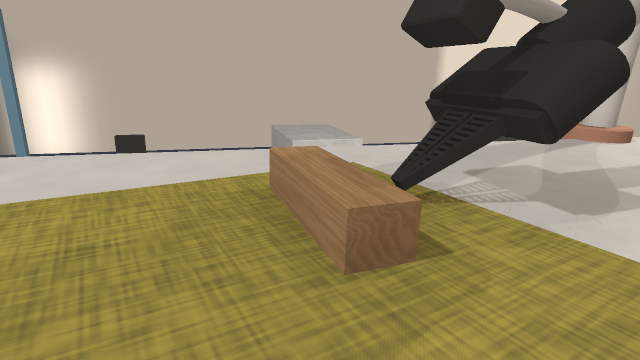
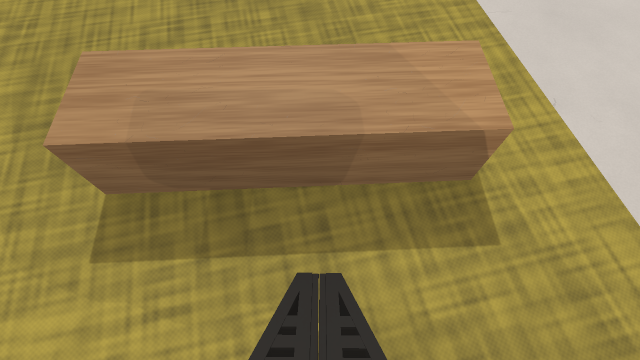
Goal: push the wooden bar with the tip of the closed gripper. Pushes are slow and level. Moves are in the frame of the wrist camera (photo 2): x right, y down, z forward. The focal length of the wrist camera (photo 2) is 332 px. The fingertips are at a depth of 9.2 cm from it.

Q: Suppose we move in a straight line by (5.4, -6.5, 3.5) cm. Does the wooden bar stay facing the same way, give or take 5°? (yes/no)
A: no

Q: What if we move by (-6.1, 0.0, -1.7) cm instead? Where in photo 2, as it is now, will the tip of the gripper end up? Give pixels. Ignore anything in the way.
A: (47, 308)

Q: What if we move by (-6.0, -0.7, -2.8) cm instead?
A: (8, 295)
